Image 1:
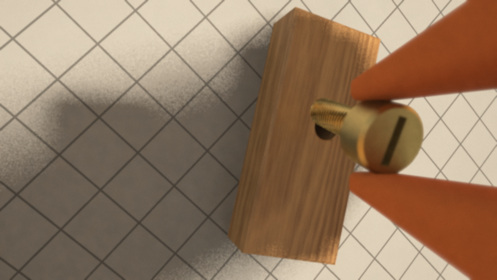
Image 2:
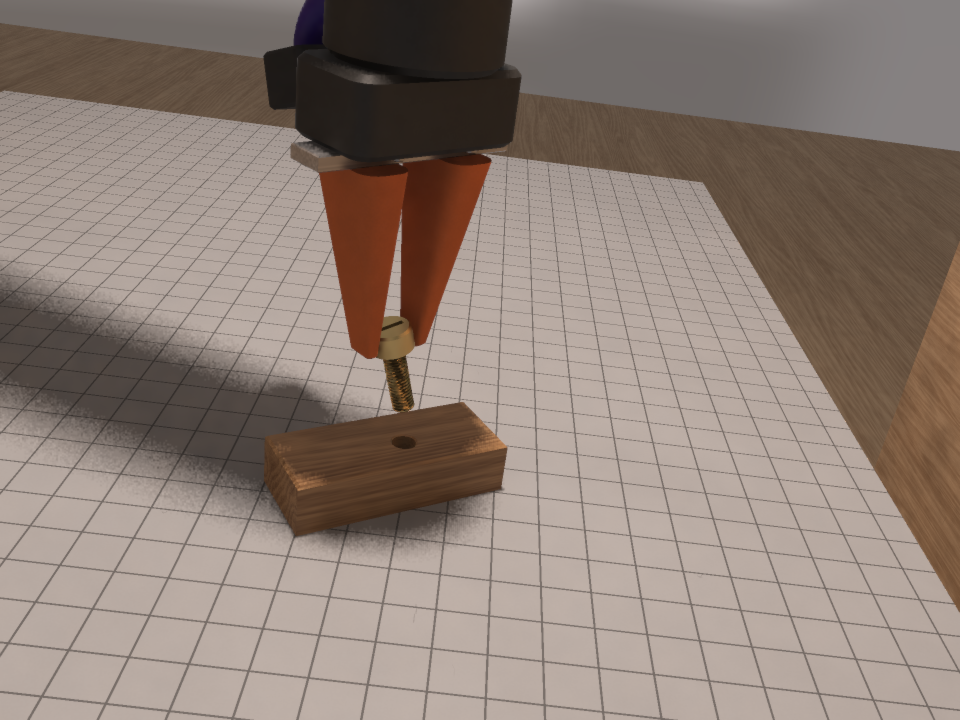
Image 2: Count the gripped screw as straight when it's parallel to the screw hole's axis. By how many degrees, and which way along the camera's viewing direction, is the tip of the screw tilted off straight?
7° away from the camera
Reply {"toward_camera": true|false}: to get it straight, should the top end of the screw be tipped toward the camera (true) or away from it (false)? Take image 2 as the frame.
{"toward_camera": false}
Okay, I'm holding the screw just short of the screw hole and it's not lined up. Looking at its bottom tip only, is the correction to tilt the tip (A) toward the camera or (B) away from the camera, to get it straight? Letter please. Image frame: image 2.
A
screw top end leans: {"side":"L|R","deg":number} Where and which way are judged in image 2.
{"side":"L","deg":13}
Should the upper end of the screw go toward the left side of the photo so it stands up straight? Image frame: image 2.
No
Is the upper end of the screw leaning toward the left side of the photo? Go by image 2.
Yes
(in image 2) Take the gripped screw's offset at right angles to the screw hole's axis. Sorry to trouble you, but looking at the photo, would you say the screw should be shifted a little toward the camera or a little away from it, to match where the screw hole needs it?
toward
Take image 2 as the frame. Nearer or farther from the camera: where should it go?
nearer
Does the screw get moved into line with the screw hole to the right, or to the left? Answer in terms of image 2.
right
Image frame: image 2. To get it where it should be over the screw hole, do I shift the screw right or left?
right
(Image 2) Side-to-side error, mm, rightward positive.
-2 mm
